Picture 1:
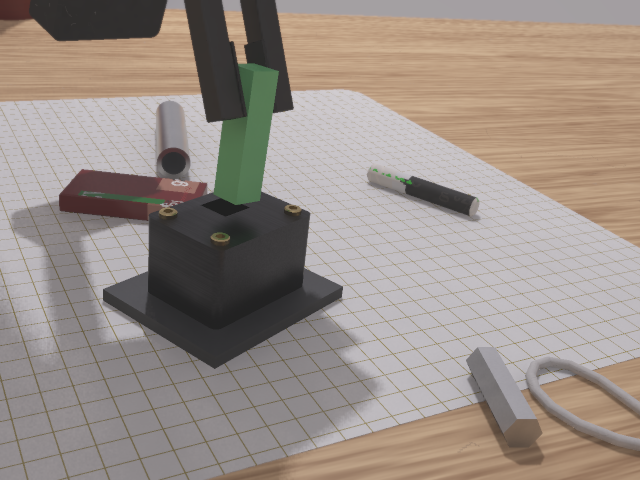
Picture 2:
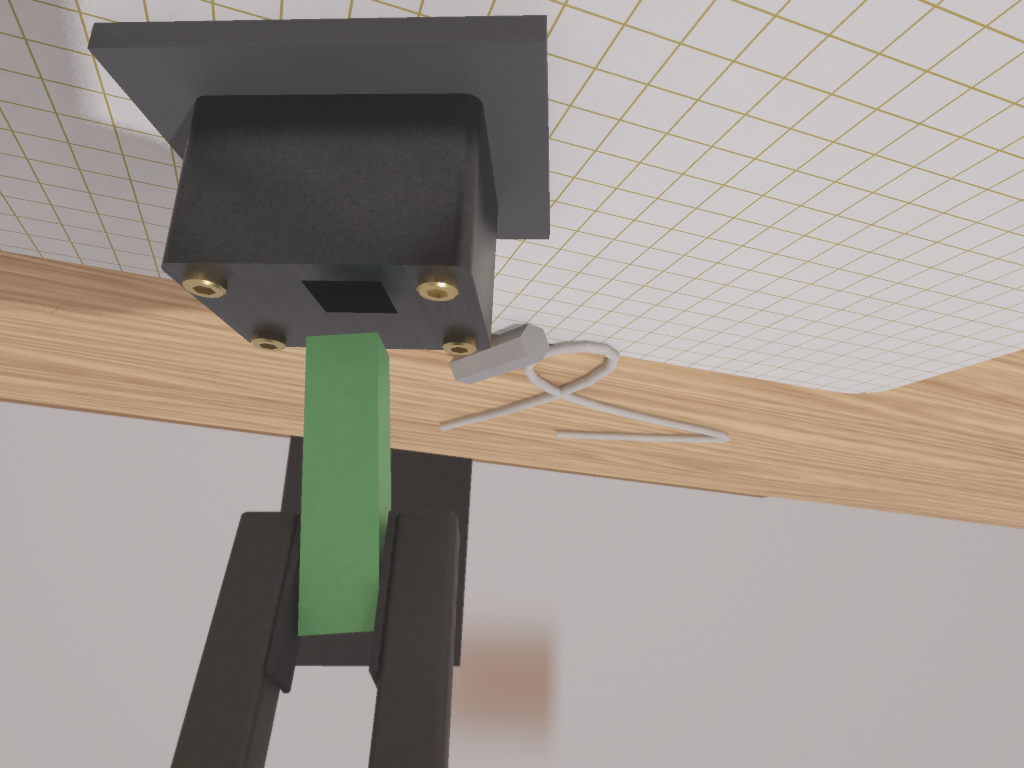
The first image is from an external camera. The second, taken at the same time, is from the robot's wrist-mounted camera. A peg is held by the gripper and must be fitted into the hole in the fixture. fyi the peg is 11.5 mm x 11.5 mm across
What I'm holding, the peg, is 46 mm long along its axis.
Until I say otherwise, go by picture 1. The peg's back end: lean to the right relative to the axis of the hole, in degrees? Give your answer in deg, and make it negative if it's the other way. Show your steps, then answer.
Leading end at (236, 197)
30 mm back along its center line: (248, 113)
If it were straight, that would be at (242, 115)
The difference has a component of 6.0 px to the right
At about 3.0 px/mm, that's 6.0 / 3.0 = 2.0 mm
Its back end leans asin(2.0 / 30) = 4° that way, so its leading end points to the left
Final answer: 4
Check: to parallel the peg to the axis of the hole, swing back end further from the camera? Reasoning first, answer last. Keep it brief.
Leading end at (236, 197)
30 mm back along its center line: (248, 113)
If it were straight, that would be at (242, 115)
The difference has a component of 2.2 px further from the camera
At about 0.89 px/mm, that's 2.2 / 0.89 = 2.5 mm
Its back end leans asin(2.5 / 30) = 5° that way, so its leading end points nearer to the camera
Final answer: no
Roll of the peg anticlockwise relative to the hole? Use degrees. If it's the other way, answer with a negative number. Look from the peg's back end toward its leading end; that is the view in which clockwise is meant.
-4
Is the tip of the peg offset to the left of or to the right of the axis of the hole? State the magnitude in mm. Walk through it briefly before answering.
Leading end at (236, 197), hole at (225, 206)
Gap along the axis ≈ 6.2 mm
Pushed straight in, it lands at (235, 213)
Its miss has a component of 10.8 px to the right
Scale that way ≈ 2.82 px/mm
Offset = 10.8 / 2.82 = 3.8 mm
Final answer: right, 3.8 mm
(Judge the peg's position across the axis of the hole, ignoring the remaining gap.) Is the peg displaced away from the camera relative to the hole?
No
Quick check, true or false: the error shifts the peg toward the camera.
True
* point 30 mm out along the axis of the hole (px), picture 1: (229, 126)
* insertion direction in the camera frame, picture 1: [-0.11, 0.89, 0.43]
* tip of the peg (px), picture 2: (349, 347)
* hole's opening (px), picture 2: (351, 297)
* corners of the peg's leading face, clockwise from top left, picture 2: (306, 336), (377, 332), (389, 356), (324, 360)
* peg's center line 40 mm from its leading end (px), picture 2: (347, 592)
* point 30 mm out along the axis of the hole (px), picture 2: (329, 481)
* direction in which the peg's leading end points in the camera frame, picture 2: [-0.06, -0.95, 0.30]
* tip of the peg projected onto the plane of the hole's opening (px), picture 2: (353, 313)
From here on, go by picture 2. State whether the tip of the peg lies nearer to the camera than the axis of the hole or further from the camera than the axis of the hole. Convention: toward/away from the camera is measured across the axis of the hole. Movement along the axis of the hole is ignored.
further
